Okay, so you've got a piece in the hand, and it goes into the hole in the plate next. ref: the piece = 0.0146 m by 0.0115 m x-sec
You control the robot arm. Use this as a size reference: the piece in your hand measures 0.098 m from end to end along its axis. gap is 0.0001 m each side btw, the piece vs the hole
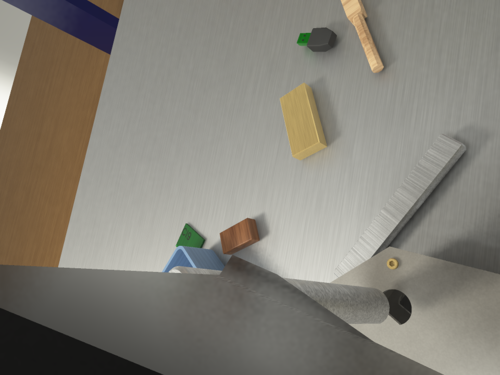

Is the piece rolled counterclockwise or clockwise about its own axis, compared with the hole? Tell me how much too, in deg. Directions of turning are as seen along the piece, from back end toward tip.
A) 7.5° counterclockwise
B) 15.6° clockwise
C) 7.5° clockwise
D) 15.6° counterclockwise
A

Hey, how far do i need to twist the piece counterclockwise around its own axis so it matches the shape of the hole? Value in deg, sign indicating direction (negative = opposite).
-7.5

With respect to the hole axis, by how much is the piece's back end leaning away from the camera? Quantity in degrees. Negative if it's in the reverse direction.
4.6

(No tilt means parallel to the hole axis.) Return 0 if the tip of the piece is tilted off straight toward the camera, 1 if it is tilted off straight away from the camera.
0

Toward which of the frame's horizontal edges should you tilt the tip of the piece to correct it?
Toward the top edge

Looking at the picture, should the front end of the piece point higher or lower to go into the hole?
higher

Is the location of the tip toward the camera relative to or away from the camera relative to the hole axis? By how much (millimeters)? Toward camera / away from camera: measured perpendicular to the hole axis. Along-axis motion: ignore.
away, 4.3 mm

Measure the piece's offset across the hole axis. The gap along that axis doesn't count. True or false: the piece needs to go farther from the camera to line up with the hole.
False

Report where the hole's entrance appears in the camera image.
[393, 306]

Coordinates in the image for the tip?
[373, 305]

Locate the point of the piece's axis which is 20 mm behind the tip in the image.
[347, 304]

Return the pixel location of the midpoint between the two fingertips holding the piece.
[240, 293]

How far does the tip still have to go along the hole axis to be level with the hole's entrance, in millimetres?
10.5 mm

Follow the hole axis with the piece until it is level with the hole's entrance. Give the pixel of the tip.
[383, 305]
